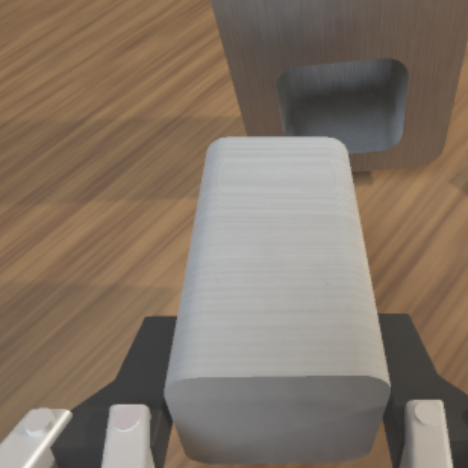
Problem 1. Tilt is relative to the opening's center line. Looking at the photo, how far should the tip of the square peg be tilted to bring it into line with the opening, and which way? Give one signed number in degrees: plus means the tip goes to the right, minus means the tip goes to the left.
2°
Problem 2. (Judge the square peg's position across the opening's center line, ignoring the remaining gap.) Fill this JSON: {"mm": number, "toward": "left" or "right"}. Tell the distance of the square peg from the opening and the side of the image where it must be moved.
{"mm": 22.7, "toward": "right"}
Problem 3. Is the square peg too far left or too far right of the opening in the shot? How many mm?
Left, 22.7 mm
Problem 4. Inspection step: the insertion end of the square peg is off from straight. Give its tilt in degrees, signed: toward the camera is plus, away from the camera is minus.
-11°
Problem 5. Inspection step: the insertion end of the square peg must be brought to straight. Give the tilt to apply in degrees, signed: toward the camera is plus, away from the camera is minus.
11°
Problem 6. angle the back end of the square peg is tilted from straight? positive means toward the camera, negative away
+11°
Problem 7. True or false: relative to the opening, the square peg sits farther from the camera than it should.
False
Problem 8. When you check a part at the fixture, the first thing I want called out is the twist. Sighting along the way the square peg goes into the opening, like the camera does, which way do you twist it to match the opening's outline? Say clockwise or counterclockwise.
counterclockwise
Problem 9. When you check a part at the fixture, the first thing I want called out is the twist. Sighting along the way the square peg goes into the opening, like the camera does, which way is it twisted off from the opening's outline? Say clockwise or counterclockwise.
clockwise
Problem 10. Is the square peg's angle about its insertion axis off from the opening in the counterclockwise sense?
No.
